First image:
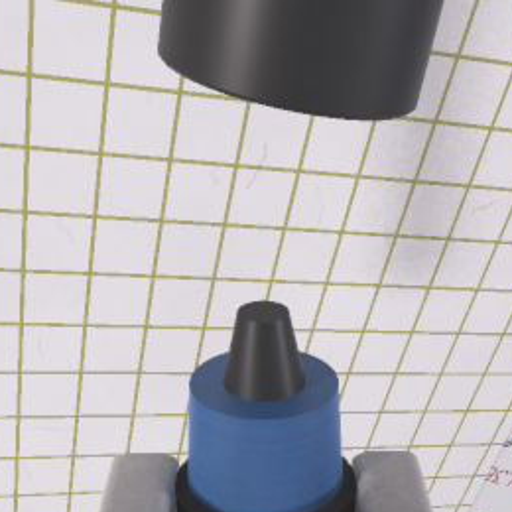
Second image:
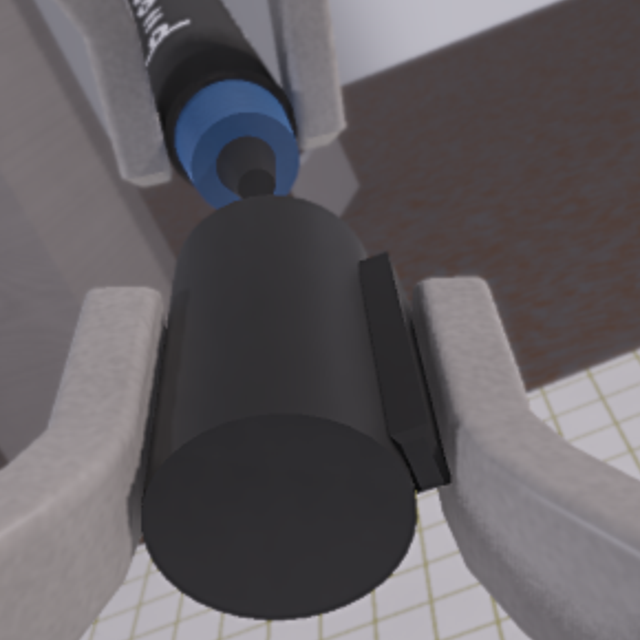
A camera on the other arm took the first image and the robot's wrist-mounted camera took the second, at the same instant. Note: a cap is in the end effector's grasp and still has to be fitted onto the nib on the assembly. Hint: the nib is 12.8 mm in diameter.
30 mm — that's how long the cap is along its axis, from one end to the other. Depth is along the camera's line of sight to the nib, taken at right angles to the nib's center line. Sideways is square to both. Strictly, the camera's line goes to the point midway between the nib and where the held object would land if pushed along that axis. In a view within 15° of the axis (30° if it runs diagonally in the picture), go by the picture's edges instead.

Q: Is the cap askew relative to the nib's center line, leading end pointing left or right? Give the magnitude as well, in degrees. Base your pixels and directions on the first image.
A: left, 11°
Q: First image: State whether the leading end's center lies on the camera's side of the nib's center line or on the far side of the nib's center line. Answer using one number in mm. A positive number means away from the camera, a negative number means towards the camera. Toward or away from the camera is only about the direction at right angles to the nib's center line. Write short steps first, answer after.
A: The first image: leading end at [288, 79], nib at [263, 311]
The second image: leading end at [272, 283], nib at [256, 186]
Let g be the gap along the axis, d the offset away from the first image's camera, and s the offset to the right in the first image
s ≈ 1.9 mm
In the first image it looks 15.1 mm out along the axis: 0.91 g + 0.42 d - 0.01 s = 15.1
In the second image it looks 8.2 mm out along the axis: 0.43 g + 0.88 d - 0.22 s = 8.2
Solving: g = 15.6 mm, d = 2.2 mm
Answer: 2.2
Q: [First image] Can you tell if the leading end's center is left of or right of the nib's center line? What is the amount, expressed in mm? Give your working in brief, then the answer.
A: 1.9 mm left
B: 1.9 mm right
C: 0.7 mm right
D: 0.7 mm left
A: Leading end at [288, 79], nib at [263, 311]
Gap along the axis ≈ 15.6 mm
Pushed straight on, it lands at [288, 298]
Its miss has a component of 25.5 px right
Scale that way ≈ 13.38 px/mm
Offset = 25.5 / 13.38 = 1.9 mm
Answer: B
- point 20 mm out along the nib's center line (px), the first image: [258, 10]
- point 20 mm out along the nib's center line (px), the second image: [301, 279]
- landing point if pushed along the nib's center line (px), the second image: [241, 211]
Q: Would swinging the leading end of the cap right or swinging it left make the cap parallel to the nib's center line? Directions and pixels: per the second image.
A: left
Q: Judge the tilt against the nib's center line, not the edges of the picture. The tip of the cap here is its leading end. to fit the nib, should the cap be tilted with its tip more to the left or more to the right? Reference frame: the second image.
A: left
